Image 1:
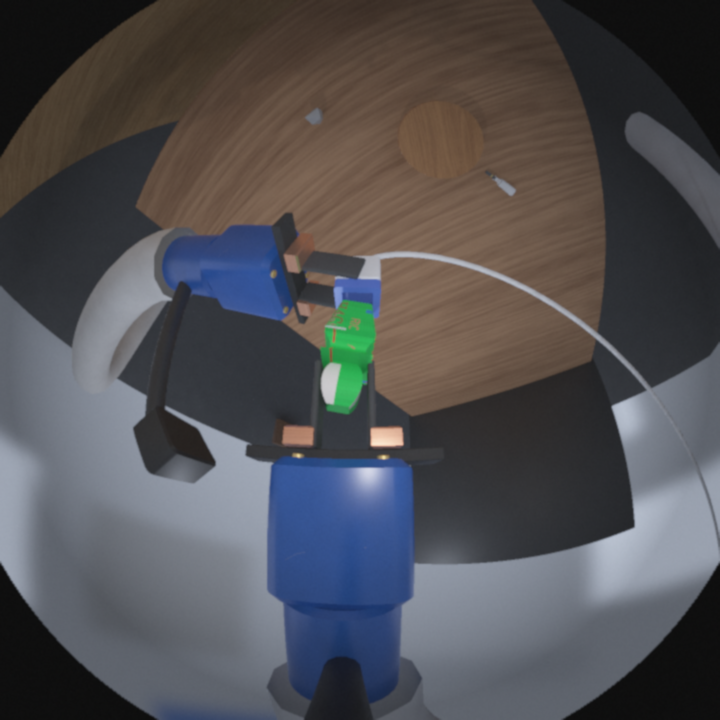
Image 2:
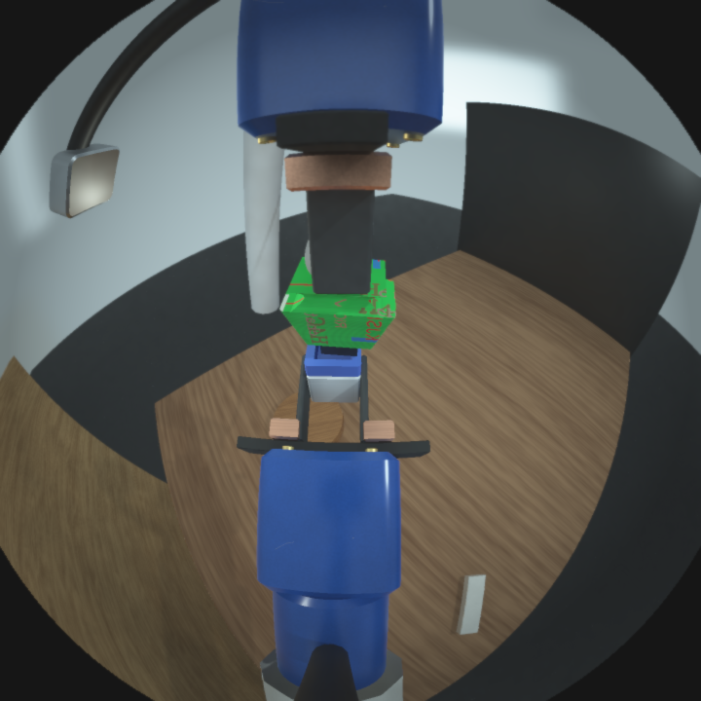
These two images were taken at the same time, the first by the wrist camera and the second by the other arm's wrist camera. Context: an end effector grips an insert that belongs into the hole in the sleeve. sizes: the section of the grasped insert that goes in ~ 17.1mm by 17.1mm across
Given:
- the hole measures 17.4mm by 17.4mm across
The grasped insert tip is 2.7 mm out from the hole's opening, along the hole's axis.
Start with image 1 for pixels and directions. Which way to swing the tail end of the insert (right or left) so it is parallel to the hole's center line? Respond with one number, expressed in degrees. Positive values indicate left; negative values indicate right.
-6.4

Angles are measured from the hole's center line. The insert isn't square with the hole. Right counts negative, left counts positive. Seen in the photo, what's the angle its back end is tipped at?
6.4°

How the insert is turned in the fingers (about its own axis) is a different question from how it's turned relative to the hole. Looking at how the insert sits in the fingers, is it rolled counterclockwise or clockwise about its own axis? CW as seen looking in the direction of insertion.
Clockwise

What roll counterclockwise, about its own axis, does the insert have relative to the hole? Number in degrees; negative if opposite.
-4.4

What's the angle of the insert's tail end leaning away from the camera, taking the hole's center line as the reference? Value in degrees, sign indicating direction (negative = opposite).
0.8

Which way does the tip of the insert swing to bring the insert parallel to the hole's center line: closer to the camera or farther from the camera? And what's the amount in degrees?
Farther, 0.8 degrees

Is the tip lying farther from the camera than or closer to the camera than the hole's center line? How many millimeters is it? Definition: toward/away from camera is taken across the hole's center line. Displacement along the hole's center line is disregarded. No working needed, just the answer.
Farther, 3.6 mm

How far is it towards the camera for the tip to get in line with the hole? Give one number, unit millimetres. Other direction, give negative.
3.6
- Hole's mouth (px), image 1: (357, 303)
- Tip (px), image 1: (357, 310)
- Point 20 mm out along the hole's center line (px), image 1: (356, 329)
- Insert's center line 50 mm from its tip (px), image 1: (342, 385)
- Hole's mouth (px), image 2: (333, 346)
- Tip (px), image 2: (340, 342)
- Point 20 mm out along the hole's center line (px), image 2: (332, 313)
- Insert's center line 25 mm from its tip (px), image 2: (340, 303)
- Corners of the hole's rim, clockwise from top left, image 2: (318, 334), (351, 334), (351, 358), (314, 358)
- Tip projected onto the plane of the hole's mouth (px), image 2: (341, 346)
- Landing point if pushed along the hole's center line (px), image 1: (357, 307)
